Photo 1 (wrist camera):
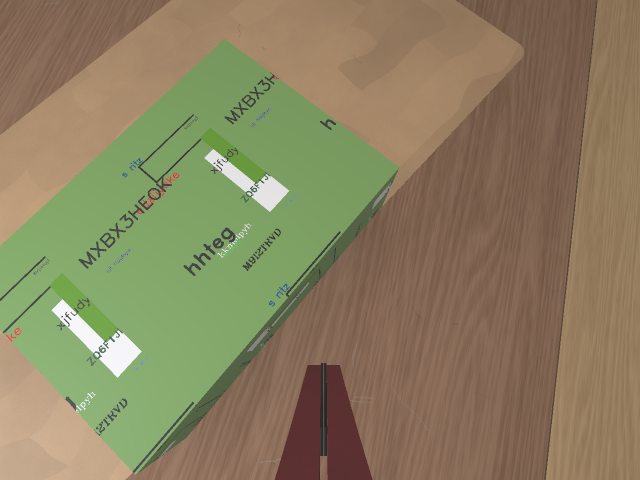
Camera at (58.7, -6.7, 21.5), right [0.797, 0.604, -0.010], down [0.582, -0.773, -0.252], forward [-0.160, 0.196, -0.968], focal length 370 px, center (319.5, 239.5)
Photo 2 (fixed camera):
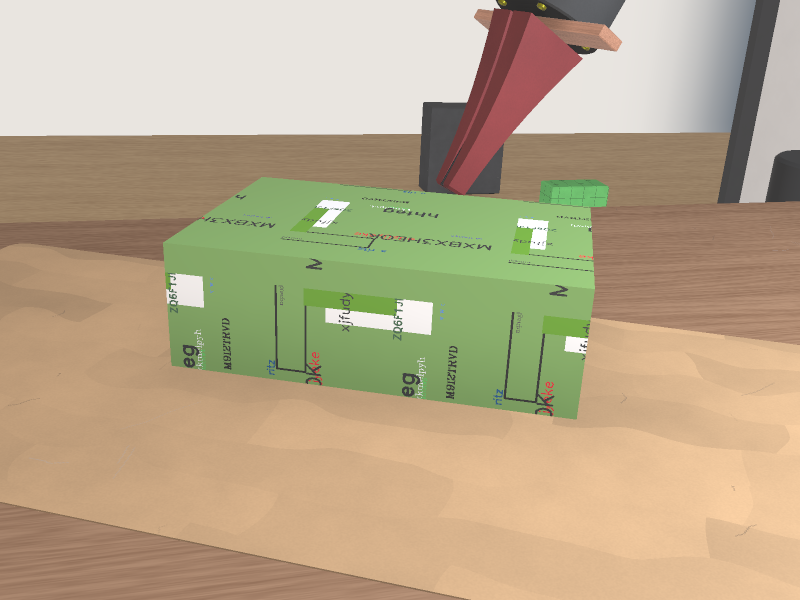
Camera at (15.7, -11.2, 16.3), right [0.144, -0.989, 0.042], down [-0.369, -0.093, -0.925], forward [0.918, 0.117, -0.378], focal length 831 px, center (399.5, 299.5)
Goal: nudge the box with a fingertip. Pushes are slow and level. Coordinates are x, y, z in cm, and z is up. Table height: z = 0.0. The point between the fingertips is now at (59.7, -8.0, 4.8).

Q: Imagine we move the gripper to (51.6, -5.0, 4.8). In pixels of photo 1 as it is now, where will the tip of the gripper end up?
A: (225, 214)

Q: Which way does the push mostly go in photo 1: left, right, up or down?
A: up

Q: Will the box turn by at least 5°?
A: Yes
